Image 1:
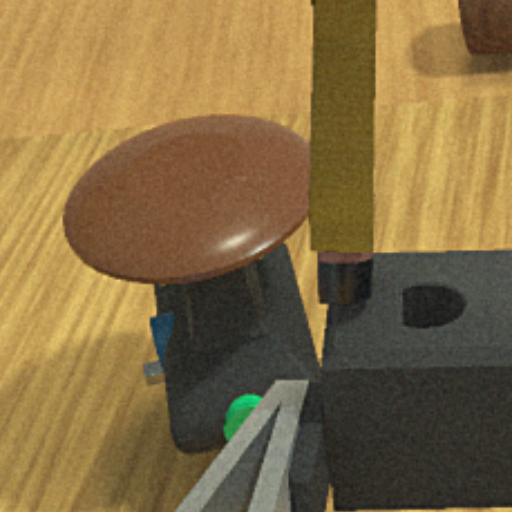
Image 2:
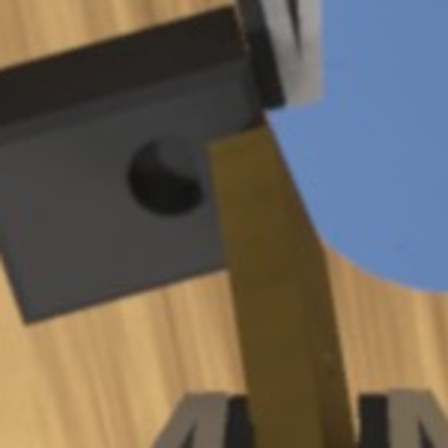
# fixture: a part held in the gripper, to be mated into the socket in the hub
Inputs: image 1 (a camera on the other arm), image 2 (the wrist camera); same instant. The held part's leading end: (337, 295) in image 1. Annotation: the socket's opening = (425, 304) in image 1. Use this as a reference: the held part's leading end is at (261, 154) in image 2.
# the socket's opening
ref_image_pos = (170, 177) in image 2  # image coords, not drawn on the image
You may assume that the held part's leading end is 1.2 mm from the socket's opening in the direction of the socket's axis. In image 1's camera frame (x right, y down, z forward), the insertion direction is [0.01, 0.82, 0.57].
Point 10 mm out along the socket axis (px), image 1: (420, 197)
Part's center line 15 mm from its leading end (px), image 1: (341, 110)
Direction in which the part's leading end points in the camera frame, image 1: [-0.05, 0.96, 0.29]
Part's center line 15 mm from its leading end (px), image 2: (283, 289)
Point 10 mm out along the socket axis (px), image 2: (177, 226)
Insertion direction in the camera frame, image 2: [-0.14, -0.42, 0.90]
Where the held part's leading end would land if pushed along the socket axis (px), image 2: (260, 149)
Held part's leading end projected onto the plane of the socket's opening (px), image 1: (338, 307)
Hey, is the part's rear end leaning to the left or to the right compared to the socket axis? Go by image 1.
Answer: Right
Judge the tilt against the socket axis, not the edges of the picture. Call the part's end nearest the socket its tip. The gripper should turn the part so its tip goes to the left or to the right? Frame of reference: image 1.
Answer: So the tip goes to the right.
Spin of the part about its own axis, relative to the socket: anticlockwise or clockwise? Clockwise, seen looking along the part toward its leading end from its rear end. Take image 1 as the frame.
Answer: Anticlockwise
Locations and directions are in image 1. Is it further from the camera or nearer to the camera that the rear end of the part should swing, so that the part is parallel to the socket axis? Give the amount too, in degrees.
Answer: Nearer, 18°
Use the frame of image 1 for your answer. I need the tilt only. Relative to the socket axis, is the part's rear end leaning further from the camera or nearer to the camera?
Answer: Further
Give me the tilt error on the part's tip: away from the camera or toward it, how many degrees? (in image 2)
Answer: Toward the camera, 18°
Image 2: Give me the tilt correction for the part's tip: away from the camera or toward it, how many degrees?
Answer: Away from the camera, 18°
